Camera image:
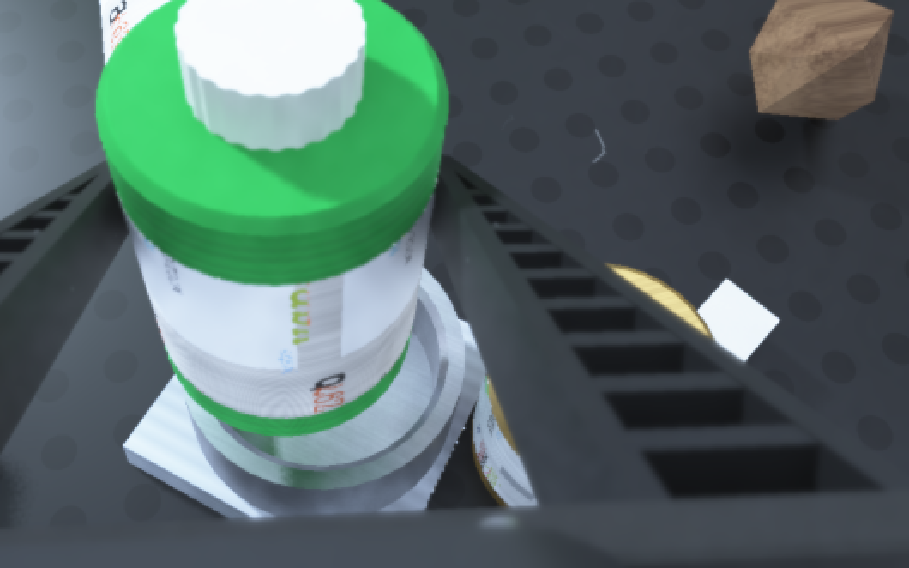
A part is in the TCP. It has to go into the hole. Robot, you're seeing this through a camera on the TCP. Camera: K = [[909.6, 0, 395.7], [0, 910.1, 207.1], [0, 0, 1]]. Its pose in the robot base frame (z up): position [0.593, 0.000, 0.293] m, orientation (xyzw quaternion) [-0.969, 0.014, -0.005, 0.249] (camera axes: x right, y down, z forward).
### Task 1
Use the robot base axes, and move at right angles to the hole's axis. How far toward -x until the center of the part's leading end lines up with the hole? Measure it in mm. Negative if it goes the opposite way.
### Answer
-7.7

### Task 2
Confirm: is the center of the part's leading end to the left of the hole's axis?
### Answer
yes

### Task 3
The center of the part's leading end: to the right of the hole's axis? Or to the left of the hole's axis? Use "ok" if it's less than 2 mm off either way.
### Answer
left

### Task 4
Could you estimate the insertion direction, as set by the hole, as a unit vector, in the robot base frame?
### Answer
[-0.07, -0.12, -0.99]

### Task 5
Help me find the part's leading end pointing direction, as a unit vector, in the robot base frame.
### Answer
[-0.07, -0.11, -0.99]

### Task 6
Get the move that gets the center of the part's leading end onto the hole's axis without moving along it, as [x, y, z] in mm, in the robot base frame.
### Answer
[7.7, 6.7, -1.3]

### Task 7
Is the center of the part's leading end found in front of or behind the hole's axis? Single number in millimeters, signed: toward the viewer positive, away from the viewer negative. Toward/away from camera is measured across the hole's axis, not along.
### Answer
6.4

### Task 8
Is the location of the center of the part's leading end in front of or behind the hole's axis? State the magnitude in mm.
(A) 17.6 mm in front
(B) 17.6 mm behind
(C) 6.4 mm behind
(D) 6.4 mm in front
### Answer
D

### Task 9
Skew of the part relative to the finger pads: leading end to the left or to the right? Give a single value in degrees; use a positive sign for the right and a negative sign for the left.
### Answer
0

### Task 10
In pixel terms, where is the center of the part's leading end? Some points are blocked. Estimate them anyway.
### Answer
(290, 323)

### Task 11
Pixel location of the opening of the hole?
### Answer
(323, 348)

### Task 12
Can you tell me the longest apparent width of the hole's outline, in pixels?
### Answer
235 px

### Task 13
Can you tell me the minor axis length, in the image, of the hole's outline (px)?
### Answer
211 px

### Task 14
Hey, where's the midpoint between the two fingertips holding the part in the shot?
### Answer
(282, 187)

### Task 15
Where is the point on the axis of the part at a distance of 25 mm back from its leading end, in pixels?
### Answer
(286, 266)

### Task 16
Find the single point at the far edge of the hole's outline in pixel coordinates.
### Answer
(319, 250)

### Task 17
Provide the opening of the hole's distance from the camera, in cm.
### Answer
23.8 cm

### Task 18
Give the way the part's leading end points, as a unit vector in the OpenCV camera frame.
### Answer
[-0.06, 0.58, 0.81]

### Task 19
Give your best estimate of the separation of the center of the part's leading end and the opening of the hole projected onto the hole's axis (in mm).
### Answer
25.8 mm

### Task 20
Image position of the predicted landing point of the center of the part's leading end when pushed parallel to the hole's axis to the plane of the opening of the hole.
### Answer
(293, 372)
